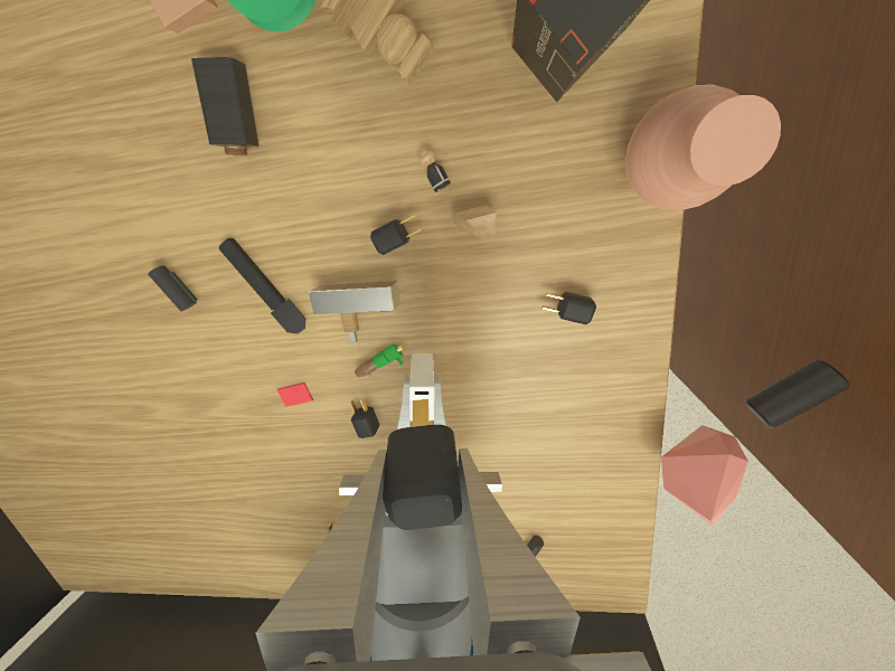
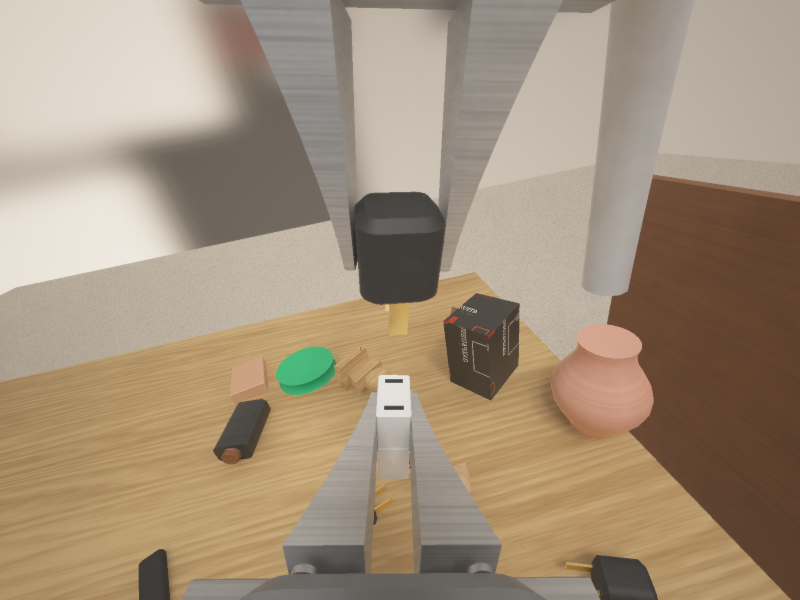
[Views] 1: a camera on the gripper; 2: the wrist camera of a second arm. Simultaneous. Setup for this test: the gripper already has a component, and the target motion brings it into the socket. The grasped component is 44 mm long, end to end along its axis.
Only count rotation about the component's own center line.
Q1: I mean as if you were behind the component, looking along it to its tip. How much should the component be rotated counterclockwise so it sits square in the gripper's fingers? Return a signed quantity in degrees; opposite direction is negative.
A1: -7

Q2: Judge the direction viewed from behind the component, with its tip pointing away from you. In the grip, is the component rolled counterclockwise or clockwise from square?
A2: counterclockwise
